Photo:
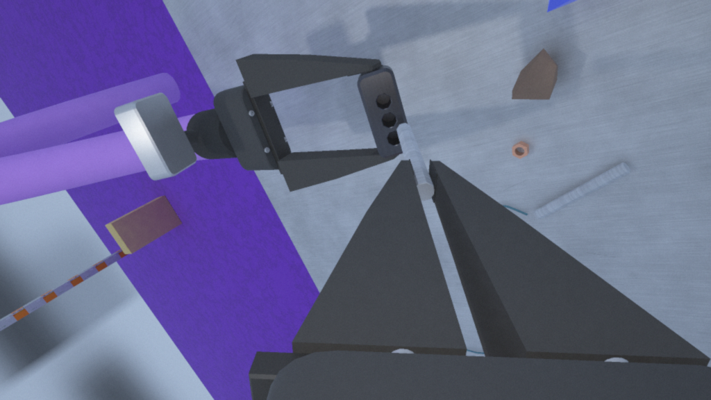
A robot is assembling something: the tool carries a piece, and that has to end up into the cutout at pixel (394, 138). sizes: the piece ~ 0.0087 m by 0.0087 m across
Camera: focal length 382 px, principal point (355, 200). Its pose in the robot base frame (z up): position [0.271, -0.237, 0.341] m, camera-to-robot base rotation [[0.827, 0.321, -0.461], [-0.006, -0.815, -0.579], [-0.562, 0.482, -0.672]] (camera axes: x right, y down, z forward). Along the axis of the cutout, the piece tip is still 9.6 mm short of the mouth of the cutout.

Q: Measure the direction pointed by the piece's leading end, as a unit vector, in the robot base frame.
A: [-0.55, -0.12, -0.82]
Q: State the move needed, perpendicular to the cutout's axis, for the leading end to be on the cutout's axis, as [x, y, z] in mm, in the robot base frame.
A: [-3.5, -8.3, 4.0]
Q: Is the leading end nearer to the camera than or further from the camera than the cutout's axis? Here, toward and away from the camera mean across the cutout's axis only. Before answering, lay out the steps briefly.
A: Leading end at (403, 129), cutout at (394, 138)
Gap along the axis ≈ 9.6 mm
Pushed straight in, it lands at (402, 126)
Its miss has a component of 10.2 px nearer to the camera
Scale that way ≈ 1.48 px/mm
Offset = 10.2 / 1.48 = 6.9 mm
Final answer: Nearer
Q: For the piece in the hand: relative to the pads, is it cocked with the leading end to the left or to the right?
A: Left
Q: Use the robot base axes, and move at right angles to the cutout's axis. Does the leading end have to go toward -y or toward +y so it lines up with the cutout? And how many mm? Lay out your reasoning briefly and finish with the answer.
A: Move to the right ≈ -7.1 mm, along [0.80, 0.25, -0.55]
Move further from the camera ≈ 6.9 mm, along [0.31, -0.95, 0.02]
y: -7.1 × 0.25 + 6.9 × -0.95 = -8.3 mm
Final answer: 8.3 mm -y
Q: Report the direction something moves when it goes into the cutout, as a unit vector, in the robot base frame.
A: [-0.52, -0.18, -0.84]
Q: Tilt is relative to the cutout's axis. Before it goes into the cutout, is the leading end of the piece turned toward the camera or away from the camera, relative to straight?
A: toward
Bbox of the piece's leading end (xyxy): [396, 122, 411, 136]
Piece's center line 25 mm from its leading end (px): (408, 143)
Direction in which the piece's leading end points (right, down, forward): [0.01, -0.48, 0.88]
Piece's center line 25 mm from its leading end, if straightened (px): (406, 141)
